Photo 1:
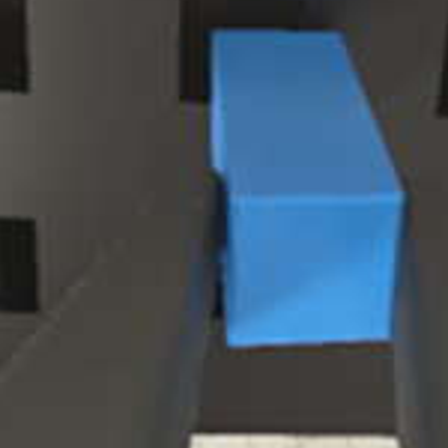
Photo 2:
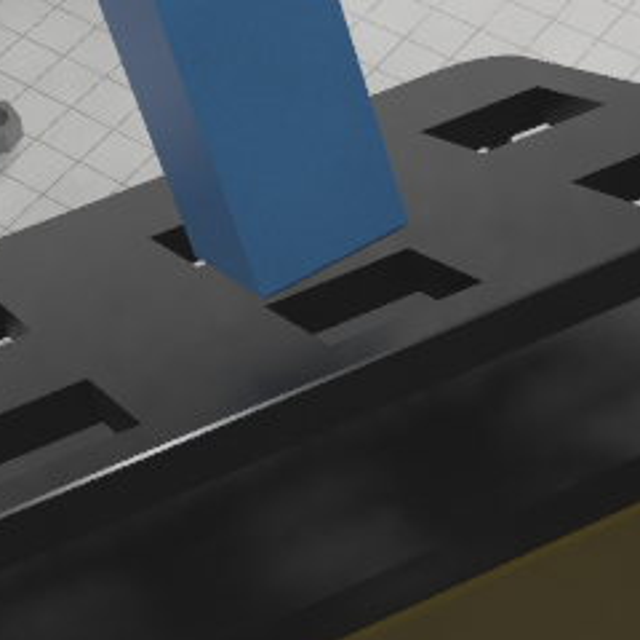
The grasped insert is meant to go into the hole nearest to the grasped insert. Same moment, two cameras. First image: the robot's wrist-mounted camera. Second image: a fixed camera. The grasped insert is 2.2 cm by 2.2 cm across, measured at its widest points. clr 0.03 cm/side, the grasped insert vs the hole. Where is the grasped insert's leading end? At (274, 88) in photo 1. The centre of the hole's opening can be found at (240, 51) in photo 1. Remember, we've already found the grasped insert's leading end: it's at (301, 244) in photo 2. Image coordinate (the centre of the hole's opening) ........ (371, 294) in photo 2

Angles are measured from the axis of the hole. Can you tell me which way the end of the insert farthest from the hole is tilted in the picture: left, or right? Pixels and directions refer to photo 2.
Left
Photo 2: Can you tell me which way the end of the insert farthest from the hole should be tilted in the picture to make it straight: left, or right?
Right
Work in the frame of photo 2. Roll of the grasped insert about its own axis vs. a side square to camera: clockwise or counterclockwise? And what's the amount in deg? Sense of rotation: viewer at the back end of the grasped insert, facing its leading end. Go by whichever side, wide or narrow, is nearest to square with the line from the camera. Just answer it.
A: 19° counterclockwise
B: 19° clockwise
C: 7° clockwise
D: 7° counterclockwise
A
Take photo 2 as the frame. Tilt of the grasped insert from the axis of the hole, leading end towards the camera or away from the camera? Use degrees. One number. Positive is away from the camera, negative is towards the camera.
4
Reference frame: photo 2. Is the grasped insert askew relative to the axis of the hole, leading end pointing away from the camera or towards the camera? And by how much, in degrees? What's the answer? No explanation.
4° away
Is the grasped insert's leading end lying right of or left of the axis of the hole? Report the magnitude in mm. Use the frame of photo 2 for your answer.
7.3 mm left
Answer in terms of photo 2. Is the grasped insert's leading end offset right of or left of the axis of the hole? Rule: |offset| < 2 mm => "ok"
Left
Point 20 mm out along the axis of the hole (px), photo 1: (236, 95)
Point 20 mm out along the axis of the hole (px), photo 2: (333, 149)
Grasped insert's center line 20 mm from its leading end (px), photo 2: (252, 103)
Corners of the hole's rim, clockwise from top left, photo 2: (263, 306), (408, 247), (483, 281), (330, 345)
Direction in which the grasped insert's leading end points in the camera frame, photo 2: [0.31, 0.78, 0.54]
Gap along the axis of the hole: 8.8 mm
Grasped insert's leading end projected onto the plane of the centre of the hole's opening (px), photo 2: (318, 306)
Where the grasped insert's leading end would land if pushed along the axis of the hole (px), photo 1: (275, 69)
